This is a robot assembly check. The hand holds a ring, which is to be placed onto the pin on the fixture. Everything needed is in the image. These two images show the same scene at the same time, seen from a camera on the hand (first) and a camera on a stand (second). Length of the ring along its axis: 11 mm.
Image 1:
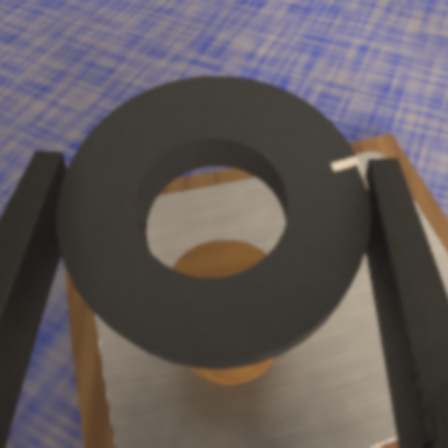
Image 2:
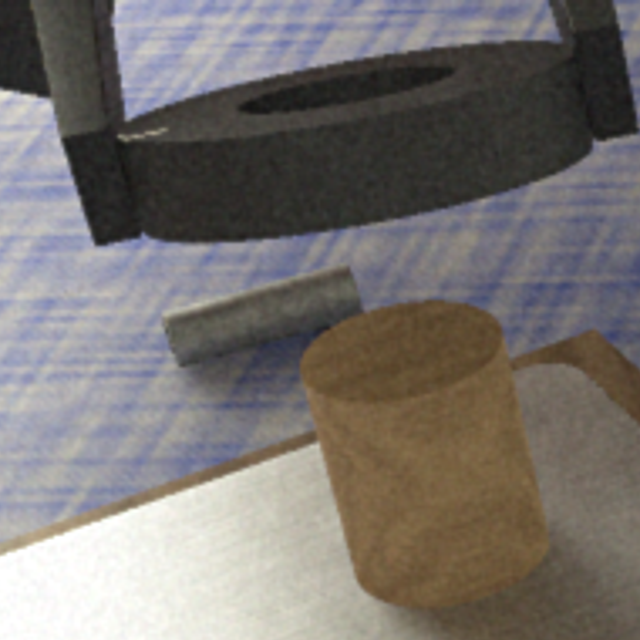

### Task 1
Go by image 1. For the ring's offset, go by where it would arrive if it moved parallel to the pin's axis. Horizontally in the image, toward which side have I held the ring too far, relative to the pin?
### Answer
The left.
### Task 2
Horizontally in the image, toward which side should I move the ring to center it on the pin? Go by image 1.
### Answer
The right.
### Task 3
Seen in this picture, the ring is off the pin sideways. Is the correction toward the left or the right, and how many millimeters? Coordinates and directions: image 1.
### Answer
Toward the right, 0.9 mm
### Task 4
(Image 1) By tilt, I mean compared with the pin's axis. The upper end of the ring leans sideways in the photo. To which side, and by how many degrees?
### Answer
Left, 3°
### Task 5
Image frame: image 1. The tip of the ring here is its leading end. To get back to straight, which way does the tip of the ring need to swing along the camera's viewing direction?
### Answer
Toward the camera
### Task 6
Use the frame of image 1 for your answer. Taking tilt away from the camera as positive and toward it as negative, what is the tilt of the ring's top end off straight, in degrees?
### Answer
-16°
